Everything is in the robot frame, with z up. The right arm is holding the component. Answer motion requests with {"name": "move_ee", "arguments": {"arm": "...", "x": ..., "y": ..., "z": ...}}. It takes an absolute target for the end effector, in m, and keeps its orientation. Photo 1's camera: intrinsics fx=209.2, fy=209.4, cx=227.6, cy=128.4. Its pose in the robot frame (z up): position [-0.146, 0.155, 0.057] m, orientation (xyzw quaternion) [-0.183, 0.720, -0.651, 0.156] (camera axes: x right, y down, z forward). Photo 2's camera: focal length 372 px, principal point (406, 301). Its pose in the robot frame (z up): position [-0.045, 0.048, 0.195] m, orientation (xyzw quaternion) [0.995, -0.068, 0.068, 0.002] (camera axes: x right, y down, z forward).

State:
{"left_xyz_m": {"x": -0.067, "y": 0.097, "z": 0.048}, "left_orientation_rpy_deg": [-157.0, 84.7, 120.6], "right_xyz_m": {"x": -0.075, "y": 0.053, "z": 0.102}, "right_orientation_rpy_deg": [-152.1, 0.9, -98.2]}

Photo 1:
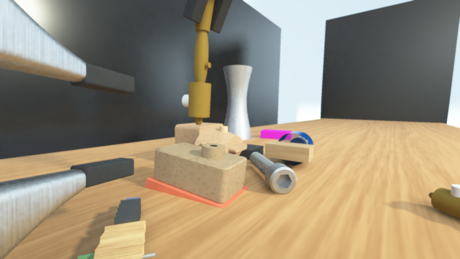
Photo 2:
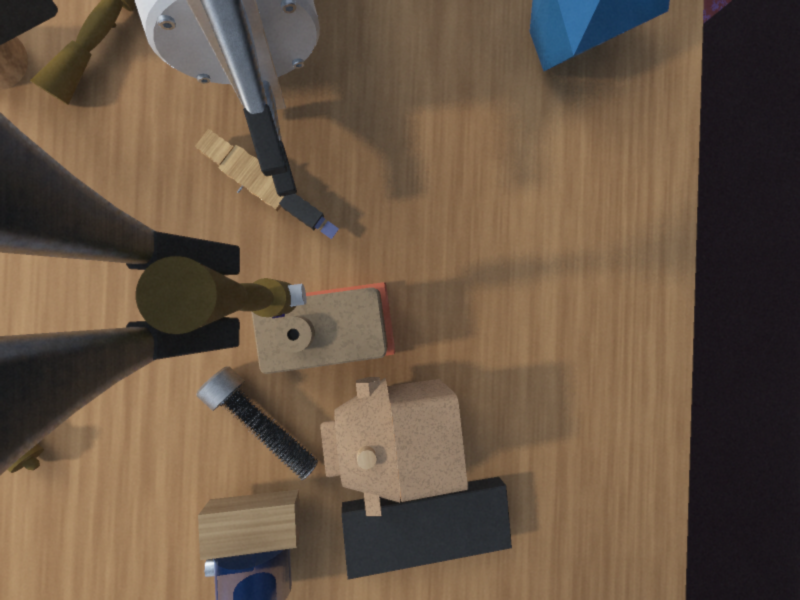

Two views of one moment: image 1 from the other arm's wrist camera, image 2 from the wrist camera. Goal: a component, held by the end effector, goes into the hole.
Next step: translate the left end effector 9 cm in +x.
{"name": "move_ee", "arguments": {"arm": "left", "x": 0.023, "y": 0.097, "z": 0.048}}
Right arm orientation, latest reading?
[-152.1, 0.9, -98.2]
